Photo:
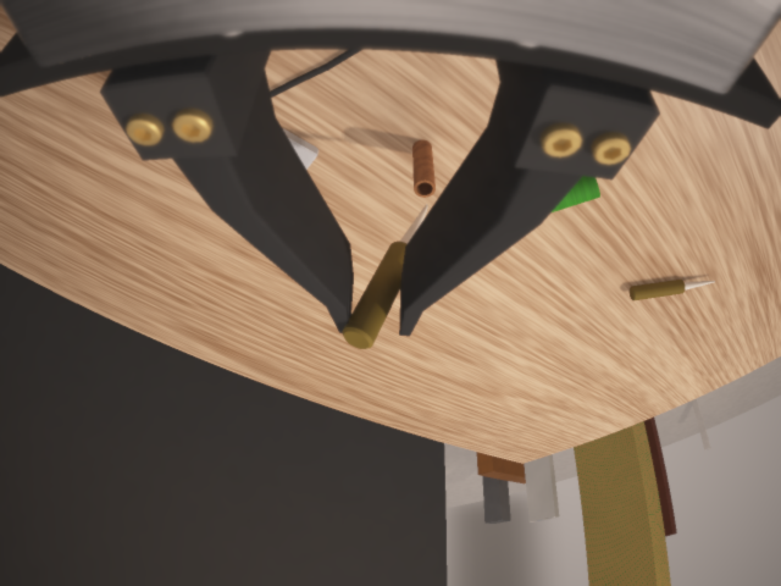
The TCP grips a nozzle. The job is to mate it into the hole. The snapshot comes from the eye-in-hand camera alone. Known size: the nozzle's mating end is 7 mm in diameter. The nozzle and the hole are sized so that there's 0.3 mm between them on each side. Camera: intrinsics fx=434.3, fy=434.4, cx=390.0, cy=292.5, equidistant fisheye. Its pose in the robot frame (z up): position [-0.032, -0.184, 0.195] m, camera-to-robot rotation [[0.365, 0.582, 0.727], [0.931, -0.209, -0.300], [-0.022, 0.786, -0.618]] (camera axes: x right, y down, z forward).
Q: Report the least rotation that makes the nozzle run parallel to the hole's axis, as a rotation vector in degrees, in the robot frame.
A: [-17, 9, 0]

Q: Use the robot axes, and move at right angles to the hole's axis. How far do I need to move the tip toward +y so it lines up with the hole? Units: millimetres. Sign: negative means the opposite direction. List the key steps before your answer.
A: Move to the right ≈ -0.6 mm, along [0.27, 0.96, 0.00]
Move away from the viewer ≈ -4.4 mm, along [0.96, -0.27, 0.00]
y: -0.6 × 0.96 + -4.4 × -0.27 = 0.6 mm
Final answer: +0.6

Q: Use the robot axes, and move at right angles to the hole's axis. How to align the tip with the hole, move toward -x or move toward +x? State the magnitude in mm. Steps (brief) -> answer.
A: Move to the right ≈ -0.6 mm, along [0.27, 0.96, 0.00]
Move away from the viewer ≈ -4.4 mm, along [0.96, -0.27, 0.00]
x: -0.6 × 0.27 + -4.4 × 0.96 = -4.4 mm
Final answer: 4.4 mm -x

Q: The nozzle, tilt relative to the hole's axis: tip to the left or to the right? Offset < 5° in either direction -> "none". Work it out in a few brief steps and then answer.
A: Tip at [427, 205]
50 mm back along its center line: [387, 280]
If it were straight, that would be at [431, 290]
The difference has a component of 43.3 px to the left
At about 2.63 px/mm, that's 43.3 / 2.63 = 16.5 mm
Its tail end leans asin(16.5 / 50) = 19° that way, so its tip points to the right
Final answer: Right

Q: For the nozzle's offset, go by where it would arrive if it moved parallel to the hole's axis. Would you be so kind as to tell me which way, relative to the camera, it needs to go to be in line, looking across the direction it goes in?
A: Toward the camera

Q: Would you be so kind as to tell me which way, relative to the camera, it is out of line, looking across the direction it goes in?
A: Away from the camera

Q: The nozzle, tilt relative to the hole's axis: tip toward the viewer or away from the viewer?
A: Away

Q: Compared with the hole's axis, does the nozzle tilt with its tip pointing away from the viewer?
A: Yes

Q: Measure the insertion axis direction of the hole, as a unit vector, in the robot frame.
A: [0.00, 0.00, -1.00]
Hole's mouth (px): [424, 189]
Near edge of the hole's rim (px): [424, 182]
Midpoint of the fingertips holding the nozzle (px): [376, 305]
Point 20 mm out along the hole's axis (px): [426, 217]
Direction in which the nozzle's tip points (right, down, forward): [0.36, -0.71, 0.61]
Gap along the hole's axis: 6.7 mm
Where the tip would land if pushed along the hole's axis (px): [426, 196]
